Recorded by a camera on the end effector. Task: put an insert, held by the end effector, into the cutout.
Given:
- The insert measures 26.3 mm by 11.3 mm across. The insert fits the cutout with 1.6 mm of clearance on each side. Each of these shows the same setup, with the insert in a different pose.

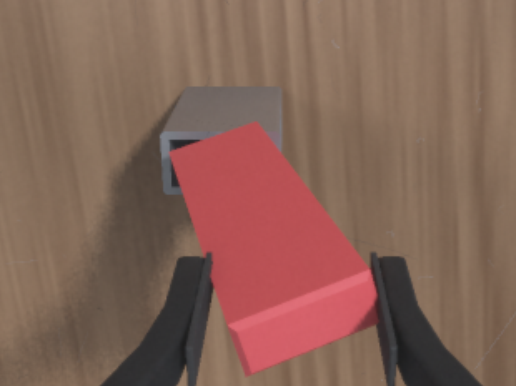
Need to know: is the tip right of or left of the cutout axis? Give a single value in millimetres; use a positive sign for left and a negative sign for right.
2
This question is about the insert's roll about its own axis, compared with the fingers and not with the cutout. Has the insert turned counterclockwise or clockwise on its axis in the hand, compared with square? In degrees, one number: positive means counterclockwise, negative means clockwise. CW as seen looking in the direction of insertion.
16
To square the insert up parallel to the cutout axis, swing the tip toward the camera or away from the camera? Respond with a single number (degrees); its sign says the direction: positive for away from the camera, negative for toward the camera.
-4
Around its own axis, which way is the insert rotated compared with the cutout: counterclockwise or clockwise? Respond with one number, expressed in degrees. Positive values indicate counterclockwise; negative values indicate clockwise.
16
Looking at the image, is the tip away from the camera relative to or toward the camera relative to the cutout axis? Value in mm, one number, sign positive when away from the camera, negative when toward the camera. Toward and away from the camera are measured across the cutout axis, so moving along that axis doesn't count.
-4

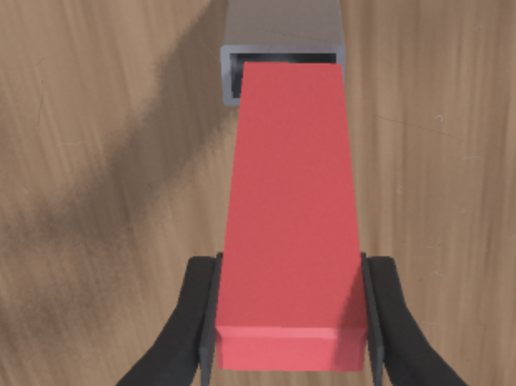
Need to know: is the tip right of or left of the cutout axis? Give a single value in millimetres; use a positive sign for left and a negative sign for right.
-3
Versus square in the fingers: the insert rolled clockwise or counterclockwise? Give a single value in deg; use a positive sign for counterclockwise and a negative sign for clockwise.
-1
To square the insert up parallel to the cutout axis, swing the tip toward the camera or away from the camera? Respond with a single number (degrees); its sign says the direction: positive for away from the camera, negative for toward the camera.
1
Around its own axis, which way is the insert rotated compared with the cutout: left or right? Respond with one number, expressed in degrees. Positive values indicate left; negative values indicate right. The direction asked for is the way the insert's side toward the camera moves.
-1
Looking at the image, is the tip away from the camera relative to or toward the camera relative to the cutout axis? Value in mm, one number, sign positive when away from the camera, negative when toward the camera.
-2

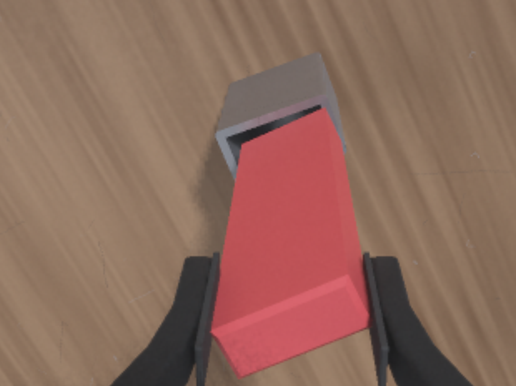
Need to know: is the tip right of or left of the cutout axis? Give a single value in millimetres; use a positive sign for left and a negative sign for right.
-3
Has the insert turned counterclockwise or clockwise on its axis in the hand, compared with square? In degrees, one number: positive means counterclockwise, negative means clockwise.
25
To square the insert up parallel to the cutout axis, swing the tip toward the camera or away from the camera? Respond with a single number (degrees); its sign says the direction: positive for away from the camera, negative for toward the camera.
0
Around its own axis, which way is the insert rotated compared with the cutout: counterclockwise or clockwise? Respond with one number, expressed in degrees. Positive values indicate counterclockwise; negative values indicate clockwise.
5
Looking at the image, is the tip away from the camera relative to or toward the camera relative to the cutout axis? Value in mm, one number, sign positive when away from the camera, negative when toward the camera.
-2

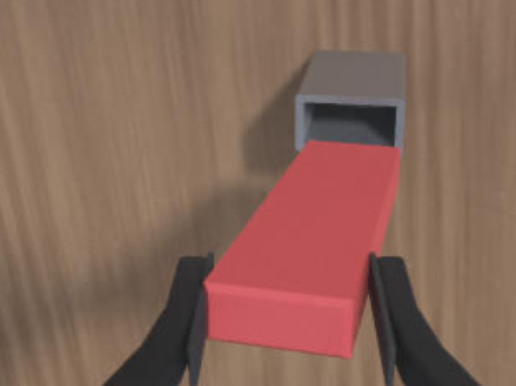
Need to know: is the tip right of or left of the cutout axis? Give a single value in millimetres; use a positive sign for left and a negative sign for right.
-3
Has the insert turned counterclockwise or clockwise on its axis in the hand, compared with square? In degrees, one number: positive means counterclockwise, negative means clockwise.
-1
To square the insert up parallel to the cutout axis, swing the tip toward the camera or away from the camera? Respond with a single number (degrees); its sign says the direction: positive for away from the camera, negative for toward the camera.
-6
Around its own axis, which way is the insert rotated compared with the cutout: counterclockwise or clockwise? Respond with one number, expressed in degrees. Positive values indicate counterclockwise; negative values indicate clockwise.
0
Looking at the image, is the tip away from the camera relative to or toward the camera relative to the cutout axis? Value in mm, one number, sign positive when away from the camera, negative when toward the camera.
0

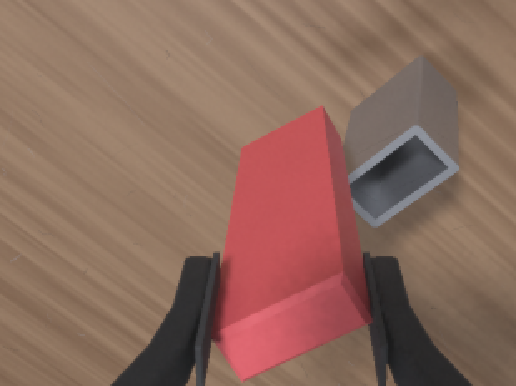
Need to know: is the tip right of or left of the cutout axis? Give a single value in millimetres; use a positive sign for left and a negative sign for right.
32
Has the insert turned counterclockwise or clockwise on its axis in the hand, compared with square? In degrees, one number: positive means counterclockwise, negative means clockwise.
29
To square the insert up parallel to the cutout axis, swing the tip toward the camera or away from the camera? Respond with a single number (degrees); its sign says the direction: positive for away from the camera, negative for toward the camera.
-11
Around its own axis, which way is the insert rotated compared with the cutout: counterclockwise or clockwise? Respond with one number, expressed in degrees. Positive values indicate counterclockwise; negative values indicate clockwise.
-16
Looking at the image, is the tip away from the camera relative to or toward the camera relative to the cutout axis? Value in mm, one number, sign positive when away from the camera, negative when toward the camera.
-10

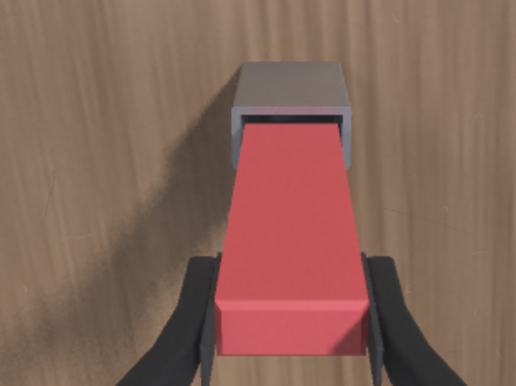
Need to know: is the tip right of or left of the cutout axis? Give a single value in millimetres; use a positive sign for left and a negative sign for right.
0
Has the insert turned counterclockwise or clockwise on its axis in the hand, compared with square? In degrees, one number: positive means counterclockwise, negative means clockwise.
0
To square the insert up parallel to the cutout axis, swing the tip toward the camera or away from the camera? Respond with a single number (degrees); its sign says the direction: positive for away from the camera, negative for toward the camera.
0
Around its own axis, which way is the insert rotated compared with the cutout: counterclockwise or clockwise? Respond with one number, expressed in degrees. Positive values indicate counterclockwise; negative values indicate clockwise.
0
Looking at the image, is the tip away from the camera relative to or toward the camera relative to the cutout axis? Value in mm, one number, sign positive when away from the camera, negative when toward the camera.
0

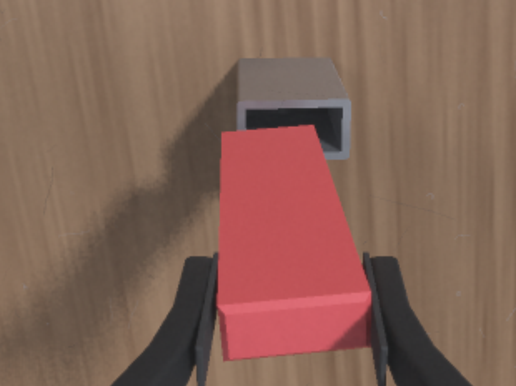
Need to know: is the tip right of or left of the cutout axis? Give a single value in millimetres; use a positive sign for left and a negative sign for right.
8
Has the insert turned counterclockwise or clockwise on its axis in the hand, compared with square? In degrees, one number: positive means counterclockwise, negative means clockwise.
3
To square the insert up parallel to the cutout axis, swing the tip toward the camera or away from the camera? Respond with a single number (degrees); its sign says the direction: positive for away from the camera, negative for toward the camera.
-1
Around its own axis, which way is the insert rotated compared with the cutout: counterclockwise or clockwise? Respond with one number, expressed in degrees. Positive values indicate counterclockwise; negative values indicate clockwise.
3
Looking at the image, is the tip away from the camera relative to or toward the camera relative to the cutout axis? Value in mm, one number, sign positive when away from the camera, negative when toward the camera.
-2

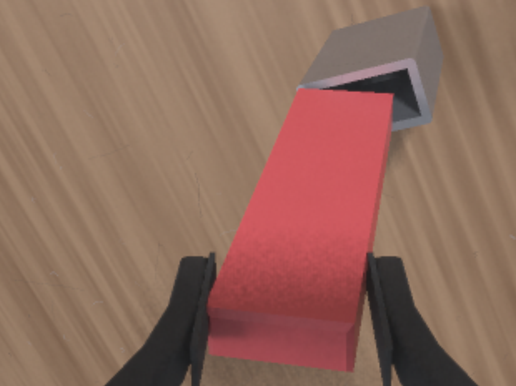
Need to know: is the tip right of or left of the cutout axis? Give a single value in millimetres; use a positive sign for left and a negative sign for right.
4
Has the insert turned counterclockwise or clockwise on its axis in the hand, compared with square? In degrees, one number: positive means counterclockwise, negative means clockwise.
1
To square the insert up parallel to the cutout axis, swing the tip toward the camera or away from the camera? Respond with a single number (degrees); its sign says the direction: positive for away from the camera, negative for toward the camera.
1
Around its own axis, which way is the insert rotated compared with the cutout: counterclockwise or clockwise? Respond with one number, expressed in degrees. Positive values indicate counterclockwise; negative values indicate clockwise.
-19
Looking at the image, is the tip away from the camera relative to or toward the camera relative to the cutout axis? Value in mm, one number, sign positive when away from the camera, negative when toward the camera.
3
